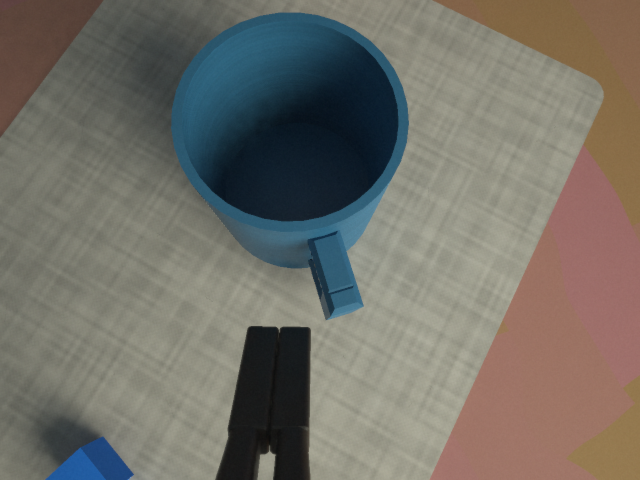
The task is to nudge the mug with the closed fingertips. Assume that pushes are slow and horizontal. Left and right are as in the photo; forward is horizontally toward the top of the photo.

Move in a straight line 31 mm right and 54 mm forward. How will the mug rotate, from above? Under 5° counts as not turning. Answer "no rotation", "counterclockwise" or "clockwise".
counterclockwise

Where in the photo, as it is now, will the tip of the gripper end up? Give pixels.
[372, 179]

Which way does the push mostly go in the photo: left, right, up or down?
up

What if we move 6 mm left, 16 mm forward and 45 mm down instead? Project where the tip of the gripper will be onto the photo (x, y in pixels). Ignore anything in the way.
[273, 298]

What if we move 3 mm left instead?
[270, 338]

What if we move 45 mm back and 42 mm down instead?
[284, 454]

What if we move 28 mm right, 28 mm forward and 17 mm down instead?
[358, 261]

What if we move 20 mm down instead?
[283, 338]

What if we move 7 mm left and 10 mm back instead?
[255, 369]

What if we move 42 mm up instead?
[267, 340]
